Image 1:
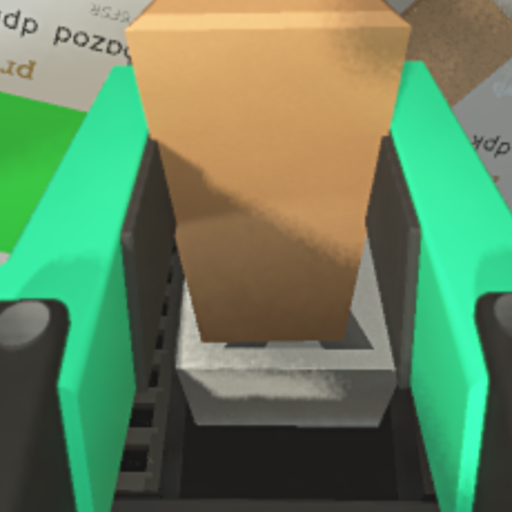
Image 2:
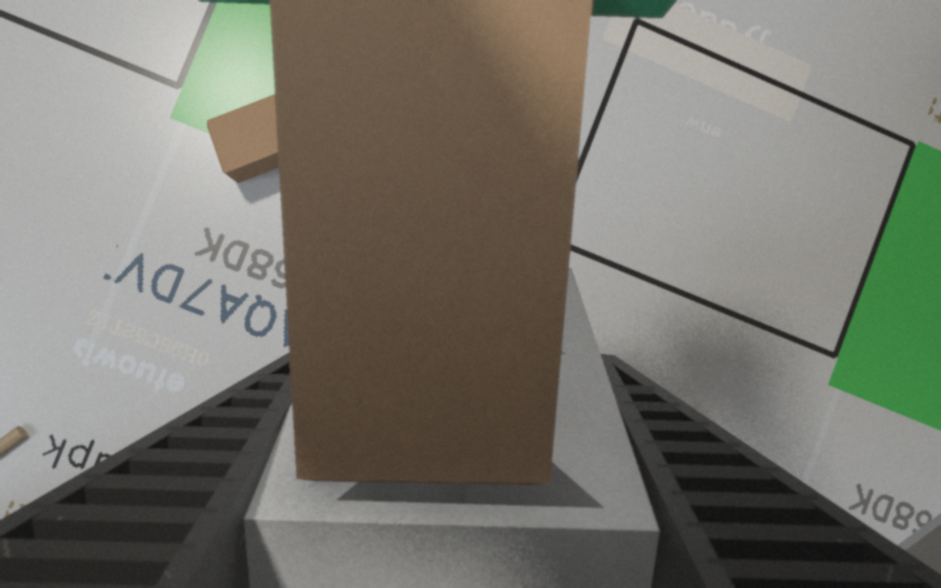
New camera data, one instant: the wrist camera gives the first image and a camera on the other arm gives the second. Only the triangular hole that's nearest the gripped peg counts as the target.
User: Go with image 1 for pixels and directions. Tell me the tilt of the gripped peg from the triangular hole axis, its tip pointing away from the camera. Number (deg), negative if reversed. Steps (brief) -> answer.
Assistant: If it were straight, the gripped peg would be seen about 19° from end-on
It's seen about 19° from end-on
Its rear end leans 19 - 19 = 0°
Final answer: 0

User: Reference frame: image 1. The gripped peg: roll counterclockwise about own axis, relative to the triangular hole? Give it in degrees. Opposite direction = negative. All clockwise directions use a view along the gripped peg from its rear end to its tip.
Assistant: 1

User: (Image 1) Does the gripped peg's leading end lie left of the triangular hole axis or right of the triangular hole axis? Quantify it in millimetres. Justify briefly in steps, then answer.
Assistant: Tip at [271, 299], triangular hole at [298, 302]
Gap along the axis ≈ 1.7 mm
Pushed straight in, it lands at [271, 302]
Its miss has a component of 26.0 px left
Scale that way ≈ 4.32 px/mm
Offset = 26.0 / 4.32 = 6.0 mm
Final answer: 6.0 mm left
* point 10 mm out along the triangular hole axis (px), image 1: [298, 285]
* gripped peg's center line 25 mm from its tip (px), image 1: [271, 255]
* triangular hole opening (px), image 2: [470, 459]
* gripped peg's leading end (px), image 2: [425, 448]
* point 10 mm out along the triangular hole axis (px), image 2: [473, 394]
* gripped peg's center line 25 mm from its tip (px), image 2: [428, 273]
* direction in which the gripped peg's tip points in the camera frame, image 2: [-0.04, 0.92, 0.38]
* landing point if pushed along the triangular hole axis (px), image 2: [425, 459]
